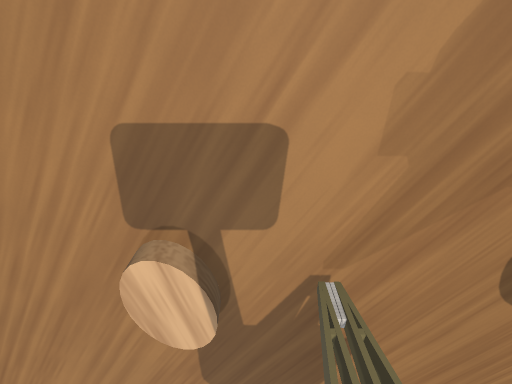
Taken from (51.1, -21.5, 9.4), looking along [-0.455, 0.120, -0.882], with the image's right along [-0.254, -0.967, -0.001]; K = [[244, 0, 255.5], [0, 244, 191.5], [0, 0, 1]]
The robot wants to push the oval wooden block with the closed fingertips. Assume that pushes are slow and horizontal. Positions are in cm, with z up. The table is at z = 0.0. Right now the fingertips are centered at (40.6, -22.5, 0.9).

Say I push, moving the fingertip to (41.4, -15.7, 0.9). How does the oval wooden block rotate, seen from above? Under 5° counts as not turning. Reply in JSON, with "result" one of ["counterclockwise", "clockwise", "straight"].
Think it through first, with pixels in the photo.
The push goes from (328, 285) to (195, 298).
In the photo, it goes mostly left.
The center of mass is at (175, 298).
The push's line passes through the center of mass.
Pushing left, through the center of mass, slides it with almost no turn.
Answer: {"result": "straight"}
